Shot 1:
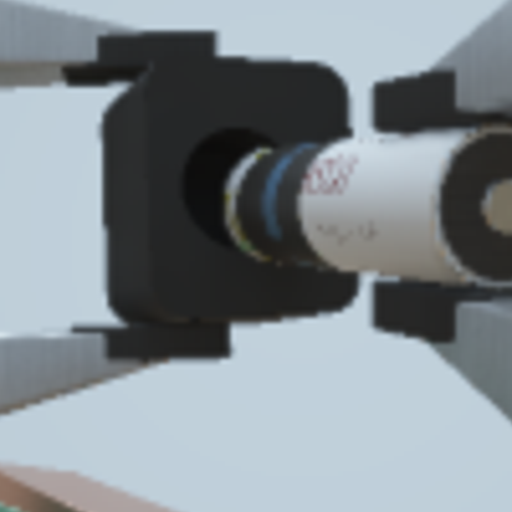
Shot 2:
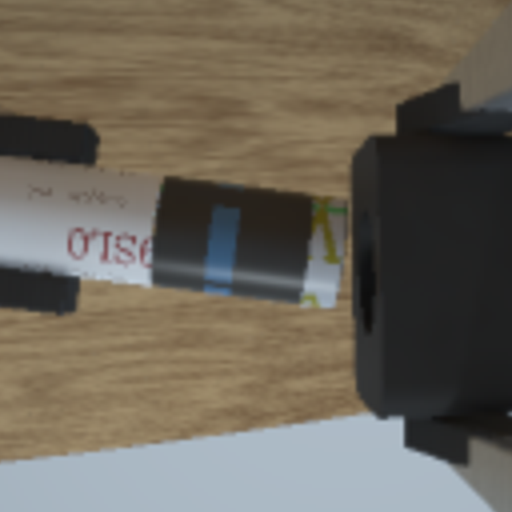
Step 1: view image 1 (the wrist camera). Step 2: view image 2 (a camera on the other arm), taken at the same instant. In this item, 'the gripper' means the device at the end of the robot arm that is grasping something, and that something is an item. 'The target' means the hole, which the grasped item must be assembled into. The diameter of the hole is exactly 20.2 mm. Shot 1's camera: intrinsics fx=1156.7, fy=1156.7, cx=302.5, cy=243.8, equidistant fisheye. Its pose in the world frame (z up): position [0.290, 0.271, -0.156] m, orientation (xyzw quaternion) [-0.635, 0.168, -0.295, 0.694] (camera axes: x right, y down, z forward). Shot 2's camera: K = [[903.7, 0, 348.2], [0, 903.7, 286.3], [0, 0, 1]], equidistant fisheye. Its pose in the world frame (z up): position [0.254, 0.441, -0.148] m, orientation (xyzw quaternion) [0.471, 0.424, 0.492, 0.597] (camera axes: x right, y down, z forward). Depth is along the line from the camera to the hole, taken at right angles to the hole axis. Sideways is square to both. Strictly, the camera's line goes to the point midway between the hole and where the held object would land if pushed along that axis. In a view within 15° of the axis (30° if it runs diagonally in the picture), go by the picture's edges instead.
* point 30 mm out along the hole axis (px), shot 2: (177, 277)
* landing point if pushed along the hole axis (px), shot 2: (362, 253)
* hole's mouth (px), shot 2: (366, 273)
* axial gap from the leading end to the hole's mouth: 3.7 mm
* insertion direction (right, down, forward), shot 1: [-0.40, 0.12, 0.91]
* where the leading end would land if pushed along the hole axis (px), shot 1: (268, 208)
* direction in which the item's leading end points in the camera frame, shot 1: [-0.40, -0.03, 0.91]
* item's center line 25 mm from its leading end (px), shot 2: (188, 234)
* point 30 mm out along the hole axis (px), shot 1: (317, 153)
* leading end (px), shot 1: (276, 205)

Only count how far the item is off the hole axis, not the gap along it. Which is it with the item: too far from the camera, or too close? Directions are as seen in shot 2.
Too far from the camera, 4.7 mm.

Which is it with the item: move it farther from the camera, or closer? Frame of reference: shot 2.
Move it closer to the camera, 4.7 mm.
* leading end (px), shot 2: (340, 253)

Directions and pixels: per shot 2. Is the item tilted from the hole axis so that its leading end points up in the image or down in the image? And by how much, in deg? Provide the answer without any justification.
9° down

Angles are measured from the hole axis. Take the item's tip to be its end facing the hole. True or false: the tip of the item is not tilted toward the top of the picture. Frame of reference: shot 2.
True
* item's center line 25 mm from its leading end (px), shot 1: (345, 205)
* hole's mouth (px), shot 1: (240, 188)

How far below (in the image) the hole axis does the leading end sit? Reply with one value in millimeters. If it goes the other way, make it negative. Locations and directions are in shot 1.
4.8
